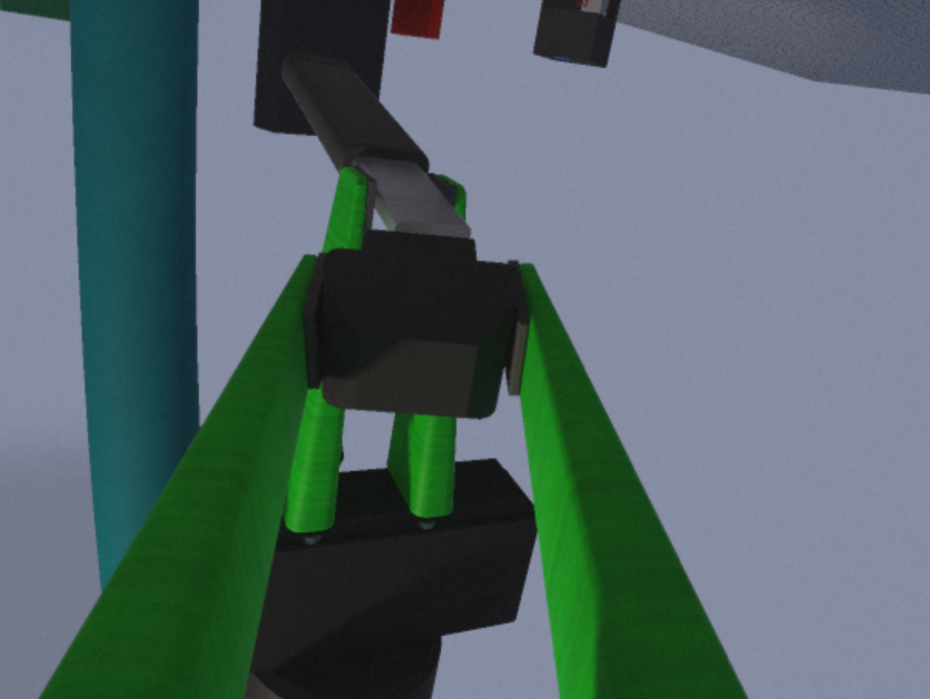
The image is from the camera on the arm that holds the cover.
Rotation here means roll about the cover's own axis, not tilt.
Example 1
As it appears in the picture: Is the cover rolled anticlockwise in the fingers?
no
